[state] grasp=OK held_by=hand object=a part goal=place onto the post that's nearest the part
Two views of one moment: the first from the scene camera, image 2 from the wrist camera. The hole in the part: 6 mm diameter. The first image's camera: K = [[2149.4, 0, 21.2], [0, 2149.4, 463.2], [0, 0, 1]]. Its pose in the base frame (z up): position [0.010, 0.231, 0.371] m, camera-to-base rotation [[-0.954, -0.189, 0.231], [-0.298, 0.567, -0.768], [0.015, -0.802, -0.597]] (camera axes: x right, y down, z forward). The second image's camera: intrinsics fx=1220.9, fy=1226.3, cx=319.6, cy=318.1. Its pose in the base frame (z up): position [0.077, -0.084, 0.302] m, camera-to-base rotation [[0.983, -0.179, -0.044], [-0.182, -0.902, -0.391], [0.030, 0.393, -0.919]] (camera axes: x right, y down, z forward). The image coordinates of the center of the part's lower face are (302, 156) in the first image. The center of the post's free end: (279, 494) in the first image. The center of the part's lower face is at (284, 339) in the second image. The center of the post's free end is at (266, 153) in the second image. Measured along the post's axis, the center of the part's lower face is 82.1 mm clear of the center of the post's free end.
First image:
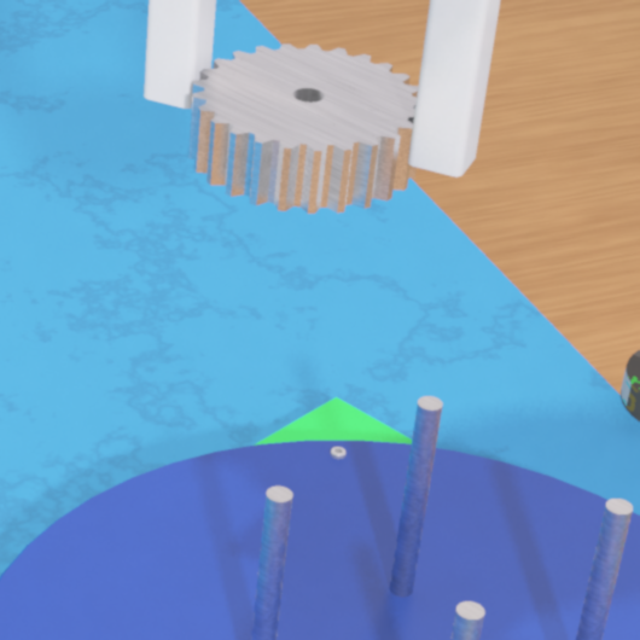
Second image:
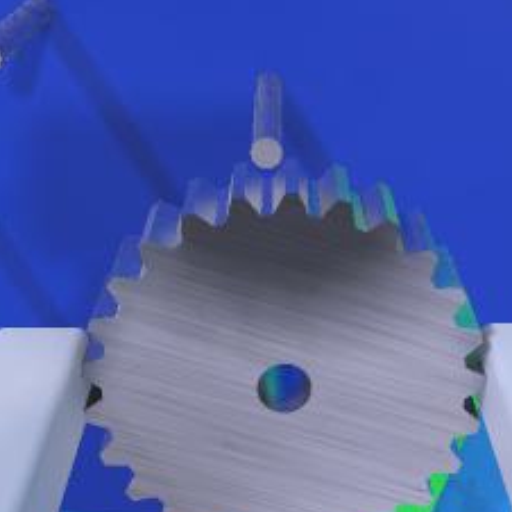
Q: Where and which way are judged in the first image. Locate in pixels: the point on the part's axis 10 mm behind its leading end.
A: (307, 110)
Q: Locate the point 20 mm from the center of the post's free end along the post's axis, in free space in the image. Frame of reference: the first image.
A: (287, 419)
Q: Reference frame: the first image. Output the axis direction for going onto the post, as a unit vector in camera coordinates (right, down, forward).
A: [-0.01, 0.80, 0.60]
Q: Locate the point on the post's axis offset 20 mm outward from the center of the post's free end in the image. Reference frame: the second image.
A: (265, 185)
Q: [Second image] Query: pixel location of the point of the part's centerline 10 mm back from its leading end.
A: (284, 375)
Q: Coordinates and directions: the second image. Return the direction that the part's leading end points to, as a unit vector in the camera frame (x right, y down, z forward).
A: [-0.03, -0.39, 0.92]
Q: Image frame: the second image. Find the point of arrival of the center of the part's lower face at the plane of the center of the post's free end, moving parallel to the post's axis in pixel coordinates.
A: (282, 153)
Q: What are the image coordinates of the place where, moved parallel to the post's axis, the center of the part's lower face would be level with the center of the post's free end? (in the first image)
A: (267, 489)
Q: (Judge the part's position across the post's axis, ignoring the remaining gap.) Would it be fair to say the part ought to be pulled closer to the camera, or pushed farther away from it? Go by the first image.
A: pulled
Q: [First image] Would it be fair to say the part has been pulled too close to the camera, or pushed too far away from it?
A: pushed
